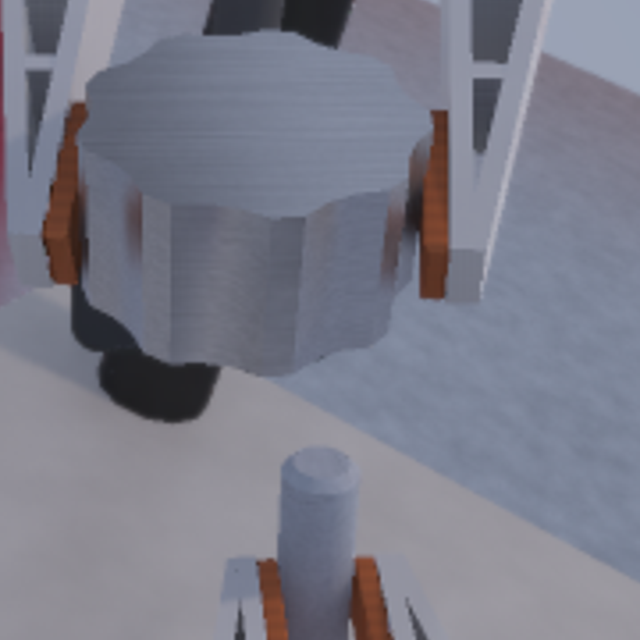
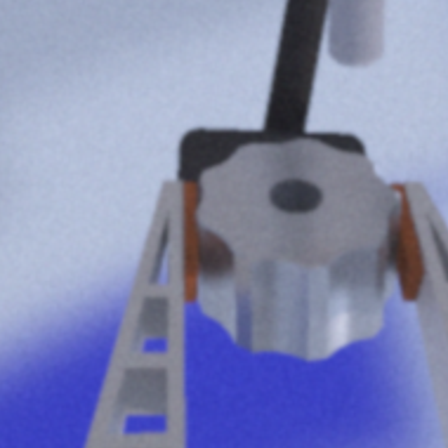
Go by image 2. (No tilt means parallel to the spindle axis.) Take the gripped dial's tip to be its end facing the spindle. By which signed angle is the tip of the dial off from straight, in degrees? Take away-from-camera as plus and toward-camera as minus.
-11°
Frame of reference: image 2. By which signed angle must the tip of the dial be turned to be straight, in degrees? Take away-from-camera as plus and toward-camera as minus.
+11°
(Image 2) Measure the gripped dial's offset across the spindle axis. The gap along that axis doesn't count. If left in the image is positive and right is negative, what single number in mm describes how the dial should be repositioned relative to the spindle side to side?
-8.0 mm
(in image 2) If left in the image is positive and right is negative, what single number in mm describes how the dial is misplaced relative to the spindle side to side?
+8.0 mm
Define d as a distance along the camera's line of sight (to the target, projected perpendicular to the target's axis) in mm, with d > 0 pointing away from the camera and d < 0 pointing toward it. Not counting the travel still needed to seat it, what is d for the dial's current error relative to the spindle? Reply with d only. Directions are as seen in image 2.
-1.2
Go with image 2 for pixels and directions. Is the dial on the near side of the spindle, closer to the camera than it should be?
Yes
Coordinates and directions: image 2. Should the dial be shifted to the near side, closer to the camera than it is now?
No
